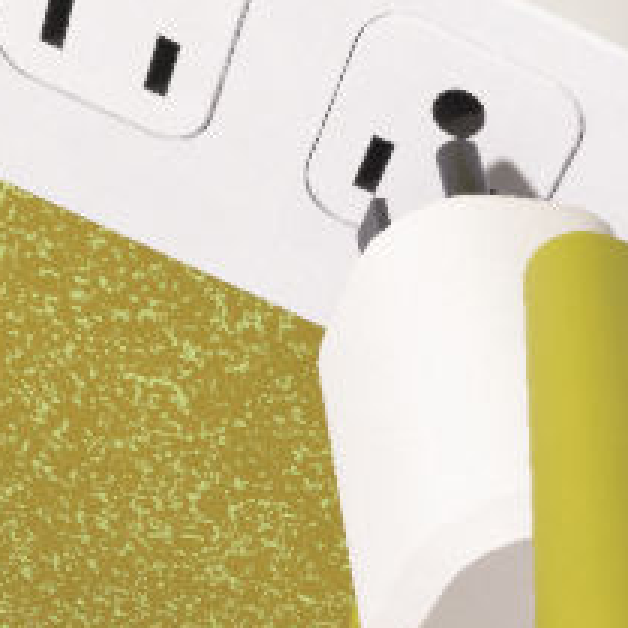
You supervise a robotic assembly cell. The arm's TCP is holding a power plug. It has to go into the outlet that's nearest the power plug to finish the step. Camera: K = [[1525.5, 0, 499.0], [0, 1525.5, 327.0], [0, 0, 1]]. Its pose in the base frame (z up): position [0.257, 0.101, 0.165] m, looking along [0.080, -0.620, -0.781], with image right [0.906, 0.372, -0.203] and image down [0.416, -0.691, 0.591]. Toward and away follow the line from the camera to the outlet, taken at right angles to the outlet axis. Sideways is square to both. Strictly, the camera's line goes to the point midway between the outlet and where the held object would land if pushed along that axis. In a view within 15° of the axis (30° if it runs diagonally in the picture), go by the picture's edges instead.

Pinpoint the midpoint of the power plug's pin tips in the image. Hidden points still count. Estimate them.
(438, 189)
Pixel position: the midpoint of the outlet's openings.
(439, 154)
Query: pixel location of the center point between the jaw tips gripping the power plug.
(491, 457)
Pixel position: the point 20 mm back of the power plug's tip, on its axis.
(472, 331)
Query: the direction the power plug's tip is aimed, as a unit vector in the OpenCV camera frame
[-0.20, -0.78, 0.60]
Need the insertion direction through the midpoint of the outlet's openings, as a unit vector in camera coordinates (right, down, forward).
[0.20, -0.59, 0.78]
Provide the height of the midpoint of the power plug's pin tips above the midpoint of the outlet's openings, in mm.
5.3
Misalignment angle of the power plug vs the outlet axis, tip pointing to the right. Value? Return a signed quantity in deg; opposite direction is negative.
-27
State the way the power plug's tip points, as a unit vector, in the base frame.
[-0.46, 0.09, -0.88]
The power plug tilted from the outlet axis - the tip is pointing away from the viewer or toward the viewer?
toward
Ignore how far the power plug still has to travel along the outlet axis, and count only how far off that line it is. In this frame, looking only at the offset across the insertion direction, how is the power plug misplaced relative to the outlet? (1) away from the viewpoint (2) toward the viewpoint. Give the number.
1
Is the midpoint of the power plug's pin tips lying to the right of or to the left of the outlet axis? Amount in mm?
1.4 mm right
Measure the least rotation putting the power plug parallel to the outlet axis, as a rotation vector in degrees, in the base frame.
[-6, -27, 0]
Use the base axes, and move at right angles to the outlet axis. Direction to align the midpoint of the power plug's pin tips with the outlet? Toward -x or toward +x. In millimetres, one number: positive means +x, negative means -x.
-1.4
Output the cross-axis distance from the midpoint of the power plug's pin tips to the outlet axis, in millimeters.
1.6
